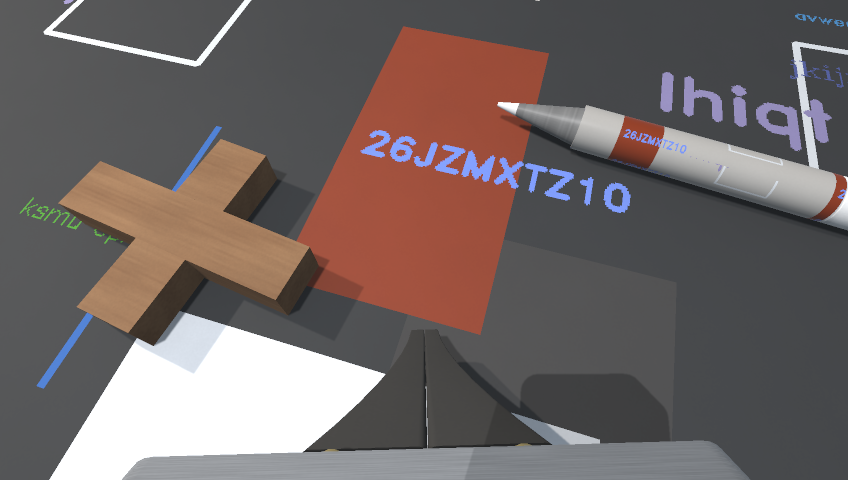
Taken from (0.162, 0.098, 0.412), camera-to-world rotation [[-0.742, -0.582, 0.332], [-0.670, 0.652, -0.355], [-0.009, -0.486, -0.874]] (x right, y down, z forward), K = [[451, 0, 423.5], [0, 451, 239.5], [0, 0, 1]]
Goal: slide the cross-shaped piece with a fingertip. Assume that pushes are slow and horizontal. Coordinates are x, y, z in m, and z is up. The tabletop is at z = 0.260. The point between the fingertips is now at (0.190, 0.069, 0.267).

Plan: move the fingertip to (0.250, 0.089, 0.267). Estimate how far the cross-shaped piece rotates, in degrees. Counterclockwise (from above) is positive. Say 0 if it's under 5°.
0

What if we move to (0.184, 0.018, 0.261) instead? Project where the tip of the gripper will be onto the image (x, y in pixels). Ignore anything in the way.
(529, 261)
